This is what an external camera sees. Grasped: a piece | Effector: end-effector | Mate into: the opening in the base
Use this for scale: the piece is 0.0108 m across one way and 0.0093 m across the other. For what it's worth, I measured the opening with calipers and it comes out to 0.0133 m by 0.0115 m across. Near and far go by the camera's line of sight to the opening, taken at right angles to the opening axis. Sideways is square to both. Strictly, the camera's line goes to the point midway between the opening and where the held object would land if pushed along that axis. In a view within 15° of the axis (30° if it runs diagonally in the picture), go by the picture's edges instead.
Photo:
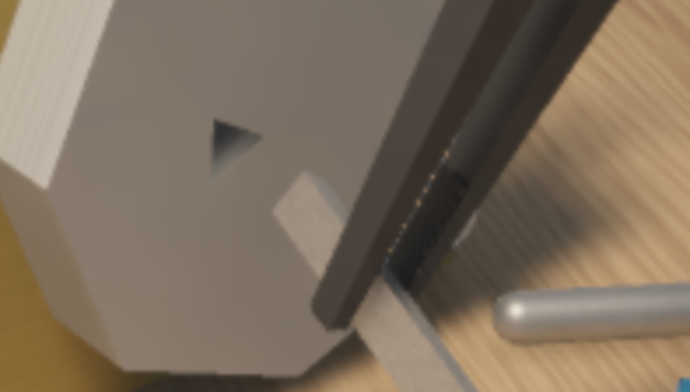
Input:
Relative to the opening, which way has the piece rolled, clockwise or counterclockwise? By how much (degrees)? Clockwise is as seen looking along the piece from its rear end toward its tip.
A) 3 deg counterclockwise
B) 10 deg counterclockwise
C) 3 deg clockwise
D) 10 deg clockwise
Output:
D

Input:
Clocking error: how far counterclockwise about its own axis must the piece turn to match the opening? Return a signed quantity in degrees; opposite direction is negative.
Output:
10

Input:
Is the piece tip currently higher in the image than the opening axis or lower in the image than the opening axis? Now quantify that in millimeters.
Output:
0.6 mm higher

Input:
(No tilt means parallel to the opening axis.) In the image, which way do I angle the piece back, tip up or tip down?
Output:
Tip down

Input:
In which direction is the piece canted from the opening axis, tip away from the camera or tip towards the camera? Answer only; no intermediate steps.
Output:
Towards

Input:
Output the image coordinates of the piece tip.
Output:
(300, 187)

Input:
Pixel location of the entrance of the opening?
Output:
(229, 147)

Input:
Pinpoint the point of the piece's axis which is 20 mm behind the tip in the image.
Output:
(369, 282)

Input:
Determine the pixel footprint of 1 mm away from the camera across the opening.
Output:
3.9

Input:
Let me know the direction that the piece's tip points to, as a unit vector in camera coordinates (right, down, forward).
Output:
[-0.52, -0.78, 0.35]

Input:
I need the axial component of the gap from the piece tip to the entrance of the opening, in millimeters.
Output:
17.8

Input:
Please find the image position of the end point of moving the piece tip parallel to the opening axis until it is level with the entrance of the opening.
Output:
(232, 145)

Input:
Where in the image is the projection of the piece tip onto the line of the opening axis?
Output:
(297, 190)
